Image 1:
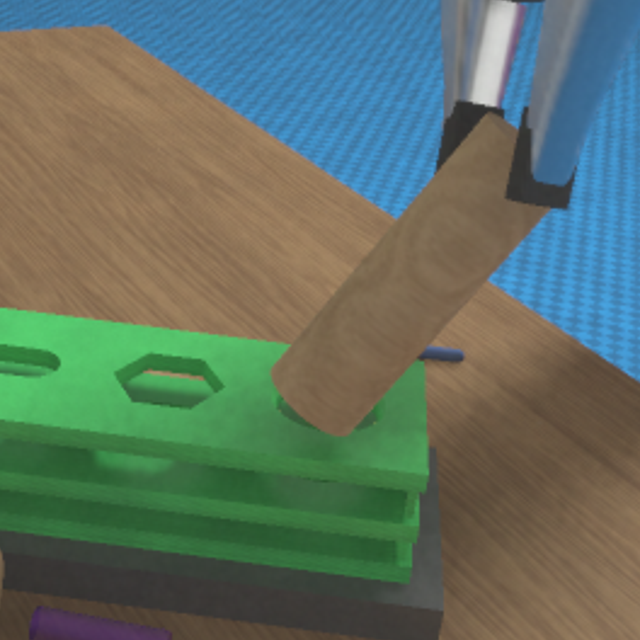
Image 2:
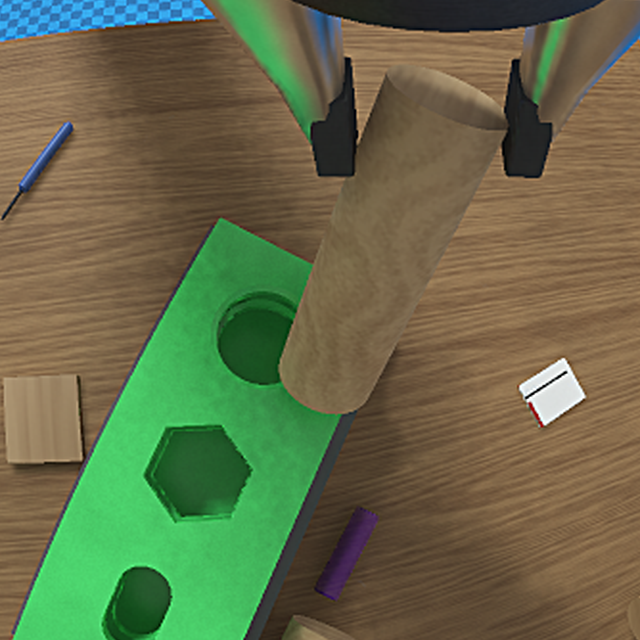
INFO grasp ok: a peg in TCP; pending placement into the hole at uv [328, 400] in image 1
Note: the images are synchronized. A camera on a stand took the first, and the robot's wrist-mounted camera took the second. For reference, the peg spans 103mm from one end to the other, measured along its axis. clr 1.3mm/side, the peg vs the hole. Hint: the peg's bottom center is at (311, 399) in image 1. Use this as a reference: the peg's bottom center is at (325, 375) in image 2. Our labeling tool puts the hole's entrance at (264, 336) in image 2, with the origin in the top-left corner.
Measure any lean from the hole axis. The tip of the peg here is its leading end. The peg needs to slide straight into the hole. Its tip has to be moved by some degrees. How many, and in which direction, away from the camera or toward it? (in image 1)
6 degrees, away from the camera.
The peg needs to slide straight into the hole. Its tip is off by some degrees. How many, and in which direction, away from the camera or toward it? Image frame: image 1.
6 degrees, toward the camera.
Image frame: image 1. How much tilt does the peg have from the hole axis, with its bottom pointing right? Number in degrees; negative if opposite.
-31
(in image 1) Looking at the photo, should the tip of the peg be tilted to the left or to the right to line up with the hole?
To the right.
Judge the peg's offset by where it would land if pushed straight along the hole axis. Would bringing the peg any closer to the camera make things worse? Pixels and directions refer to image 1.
Yes
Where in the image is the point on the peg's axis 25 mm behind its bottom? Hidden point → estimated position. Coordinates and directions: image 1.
(361, 342)
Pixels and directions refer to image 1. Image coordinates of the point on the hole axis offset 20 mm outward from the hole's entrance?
(335, 348)
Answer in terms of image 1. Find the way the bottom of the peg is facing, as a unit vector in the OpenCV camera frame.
[-0.60, 0.73, 0.34]
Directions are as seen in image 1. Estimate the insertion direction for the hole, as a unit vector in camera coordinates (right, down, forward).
[-0.09, 0.89, 0.45]
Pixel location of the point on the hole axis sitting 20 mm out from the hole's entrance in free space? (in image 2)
(267, 322)
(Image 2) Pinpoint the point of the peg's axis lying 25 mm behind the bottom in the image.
(348, 323)
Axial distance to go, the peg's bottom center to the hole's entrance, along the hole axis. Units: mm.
14.4 mm
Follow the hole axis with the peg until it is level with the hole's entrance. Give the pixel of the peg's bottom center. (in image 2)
(319, 381)
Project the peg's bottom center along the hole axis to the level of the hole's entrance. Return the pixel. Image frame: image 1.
(306, 438)
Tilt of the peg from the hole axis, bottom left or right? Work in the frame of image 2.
Left
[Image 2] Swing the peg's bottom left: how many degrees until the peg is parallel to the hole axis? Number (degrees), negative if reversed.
-7
